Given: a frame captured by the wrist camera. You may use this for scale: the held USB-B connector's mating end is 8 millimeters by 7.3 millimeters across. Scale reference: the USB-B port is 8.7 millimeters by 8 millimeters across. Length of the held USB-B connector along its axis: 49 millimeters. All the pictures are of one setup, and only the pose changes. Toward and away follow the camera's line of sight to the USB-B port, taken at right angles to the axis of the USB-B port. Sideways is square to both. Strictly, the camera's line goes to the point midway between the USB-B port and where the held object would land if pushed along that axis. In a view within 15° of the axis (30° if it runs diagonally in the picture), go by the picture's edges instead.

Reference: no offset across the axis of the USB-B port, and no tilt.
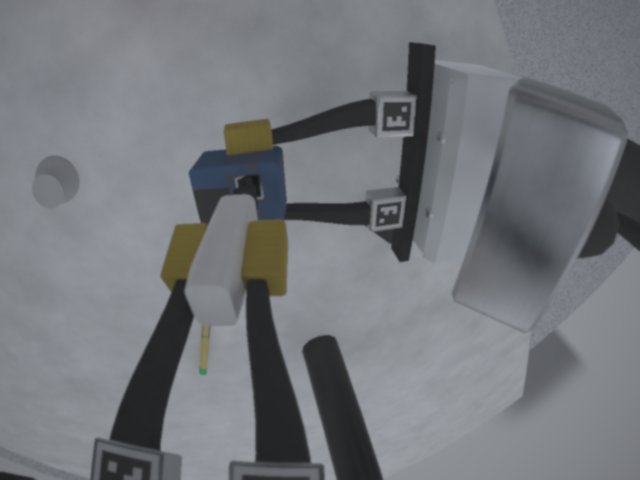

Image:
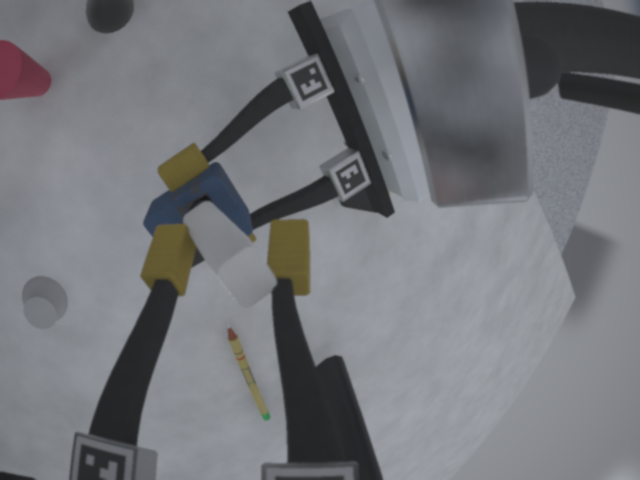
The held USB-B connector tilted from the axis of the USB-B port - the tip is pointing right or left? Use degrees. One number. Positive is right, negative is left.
-14

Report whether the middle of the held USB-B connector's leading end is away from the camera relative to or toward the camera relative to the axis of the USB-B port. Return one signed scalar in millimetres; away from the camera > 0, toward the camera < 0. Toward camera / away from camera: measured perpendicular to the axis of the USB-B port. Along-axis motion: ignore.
1.5

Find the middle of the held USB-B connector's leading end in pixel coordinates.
(198, 215)

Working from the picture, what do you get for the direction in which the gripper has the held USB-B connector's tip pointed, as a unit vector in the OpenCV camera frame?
[-0.53, -0.34, 0.78]

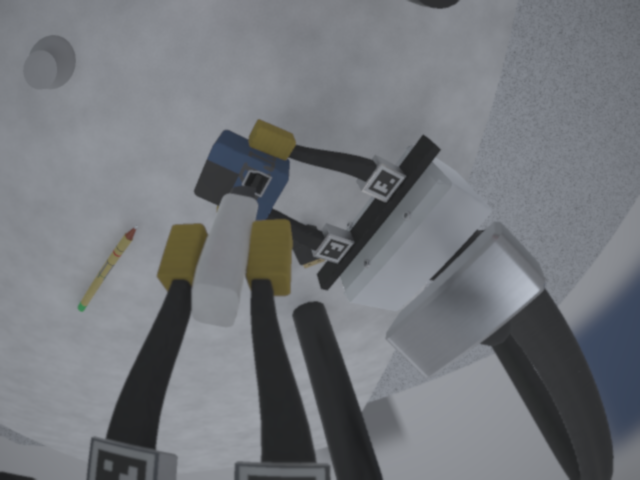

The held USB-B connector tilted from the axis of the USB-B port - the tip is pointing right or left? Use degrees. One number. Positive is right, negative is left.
0

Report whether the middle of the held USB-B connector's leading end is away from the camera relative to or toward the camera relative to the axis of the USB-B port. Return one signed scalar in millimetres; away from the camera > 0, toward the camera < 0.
-4.3

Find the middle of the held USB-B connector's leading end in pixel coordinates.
(243, 195)

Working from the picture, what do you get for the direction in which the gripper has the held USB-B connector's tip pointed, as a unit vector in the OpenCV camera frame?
[-0.05, -0.59, 0.80]

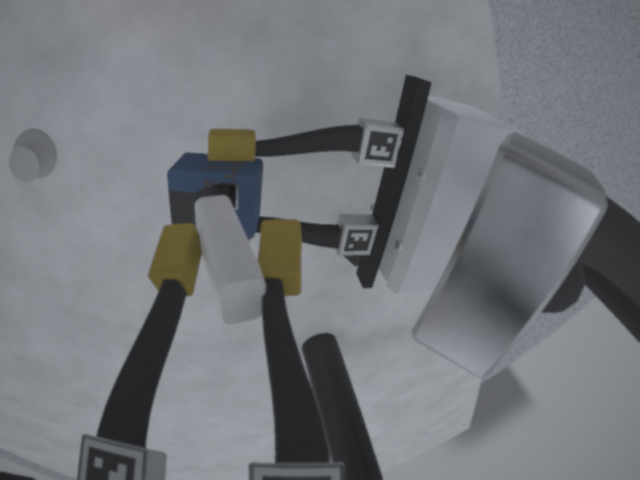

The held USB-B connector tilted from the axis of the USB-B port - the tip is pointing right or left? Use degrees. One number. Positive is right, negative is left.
-22

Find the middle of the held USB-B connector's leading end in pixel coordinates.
(206, 197)

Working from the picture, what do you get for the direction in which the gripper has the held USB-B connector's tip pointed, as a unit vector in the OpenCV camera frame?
[-0.42, -0.57, 0.71]

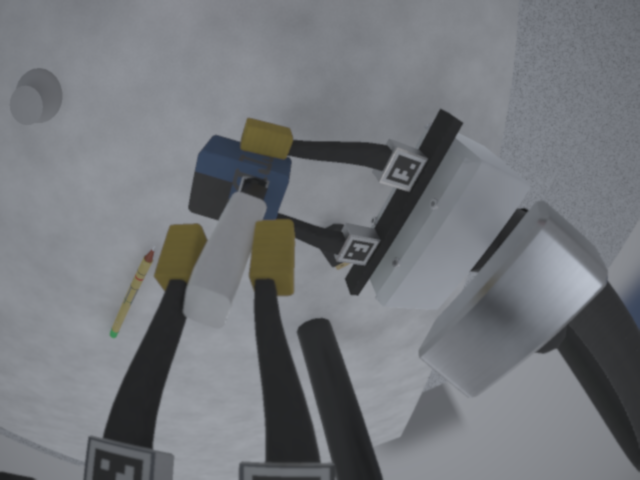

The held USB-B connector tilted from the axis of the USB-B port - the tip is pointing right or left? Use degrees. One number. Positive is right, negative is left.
4

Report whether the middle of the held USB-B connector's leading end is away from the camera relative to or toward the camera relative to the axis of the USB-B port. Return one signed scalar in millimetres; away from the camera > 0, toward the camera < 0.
-1.1

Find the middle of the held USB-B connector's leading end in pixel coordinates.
(254, 193)

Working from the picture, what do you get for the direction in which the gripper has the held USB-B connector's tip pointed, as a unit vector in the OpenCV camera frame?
[0.07, -0.61, 0.79]

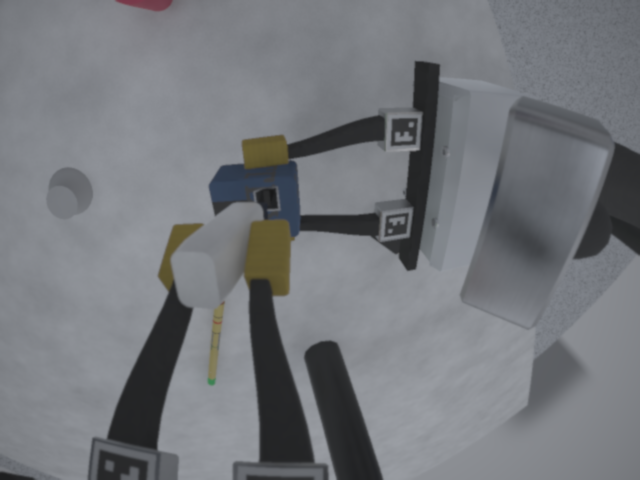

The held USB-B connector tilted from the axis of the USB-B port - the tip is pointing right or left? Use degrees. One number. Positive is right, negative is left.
10

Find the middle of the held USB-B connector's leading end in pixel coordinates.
(257, 213)

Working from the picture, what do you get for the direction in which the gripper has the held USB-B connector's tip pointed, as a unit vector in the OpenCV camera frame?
[0.09, -0.35, 0.93]
